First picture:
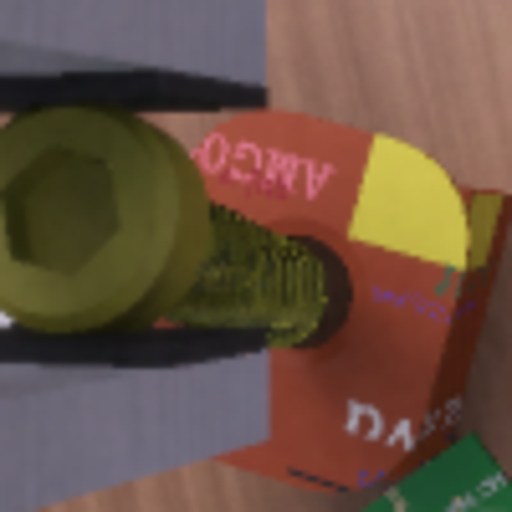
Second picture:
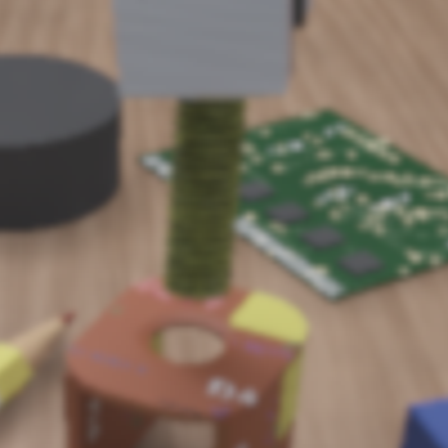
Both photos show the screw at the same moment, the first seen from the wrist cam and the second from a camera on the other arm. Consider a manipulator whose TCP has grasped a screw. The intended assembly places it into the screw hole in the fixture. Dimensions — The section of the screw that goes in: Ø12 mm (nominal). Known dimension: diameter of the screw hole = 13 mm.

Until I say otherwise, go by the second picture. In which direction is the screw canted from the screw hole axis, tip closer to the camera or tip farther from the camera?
Closer
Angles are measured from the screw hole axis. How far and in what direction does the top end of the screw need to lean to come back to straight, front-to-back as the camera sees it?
10° toward the camera
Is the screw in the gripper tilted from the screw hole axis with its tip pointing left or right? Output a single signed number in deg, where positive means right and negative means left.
-1
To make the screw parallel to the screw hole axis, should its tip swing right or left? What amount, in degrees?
Right, 1°
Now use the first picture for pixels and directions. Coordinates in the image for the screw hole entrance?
(294, 292)
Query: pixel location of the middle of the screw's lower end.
(276, 294)
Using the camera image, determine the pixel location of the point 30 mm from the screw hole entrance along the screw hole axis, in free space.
(194, 306)
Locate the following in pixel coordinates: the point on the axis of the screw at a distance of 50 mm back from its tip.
(68, 213)
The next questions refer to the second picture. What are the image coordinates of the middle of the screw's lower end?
(196, 289)
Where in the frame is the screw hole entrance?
(187, 337)
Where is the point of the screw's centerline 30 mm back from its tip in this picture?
(211, 103)
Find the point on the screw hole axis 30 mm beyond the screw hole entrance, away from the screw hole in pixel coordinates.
(196, 172)
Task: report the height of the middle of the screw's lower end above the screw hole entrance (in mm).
9.3 mm
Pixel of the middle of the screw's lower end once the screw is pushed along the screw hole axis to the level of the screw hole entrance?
(193, 337)
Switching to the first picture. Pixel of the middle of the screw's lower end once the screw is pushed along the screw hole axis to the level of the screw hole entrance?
(303, 291)
